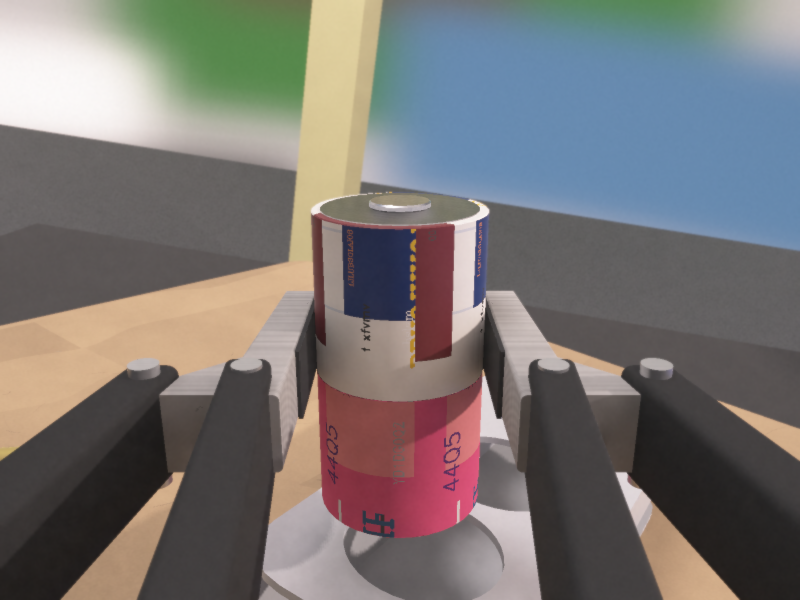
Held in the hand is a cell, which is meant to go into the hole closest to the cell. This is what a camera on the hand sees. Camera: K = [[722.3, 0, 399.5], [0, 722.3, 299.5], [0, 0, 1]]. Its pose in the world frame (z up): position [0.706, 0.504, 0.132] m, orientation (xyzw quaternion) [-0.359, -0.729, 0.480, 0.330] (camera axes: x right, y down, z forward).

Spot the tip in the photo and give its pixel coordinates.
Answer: [399, 490]

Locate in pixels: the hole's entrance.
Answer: [423, 545]

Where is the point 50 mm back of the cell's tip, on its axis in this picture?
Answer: [399, 264]

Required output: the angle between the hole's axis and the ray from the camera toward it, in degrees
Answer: 53°

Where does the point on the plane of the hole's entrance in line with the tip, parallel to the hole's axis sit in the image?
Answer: [391, 543]

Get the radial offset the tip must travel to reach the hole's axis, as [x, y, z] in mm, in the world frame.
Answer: [-4.4, 5.8, 0.0]

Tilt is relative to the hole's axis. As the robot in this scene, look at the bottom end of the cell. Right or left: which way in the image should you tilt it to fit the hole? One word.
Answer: left

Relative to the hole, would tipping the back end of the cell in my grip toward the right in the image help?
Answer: Yes

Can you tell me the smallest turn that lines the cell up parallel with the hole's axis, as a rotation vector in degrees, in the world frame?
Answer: [-7, -4, 0]

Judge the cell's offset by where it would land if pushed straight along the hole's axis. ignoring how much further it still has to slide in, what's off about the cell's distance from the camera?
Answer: it's too close

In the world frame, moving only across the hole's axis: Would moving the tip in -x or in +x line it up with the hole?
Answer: -x

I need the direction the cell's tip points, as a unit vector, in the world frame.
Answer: [-0.07, 0.12, -0.99]

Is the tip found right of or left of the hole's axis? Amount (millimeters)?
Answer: Left, 7 mm
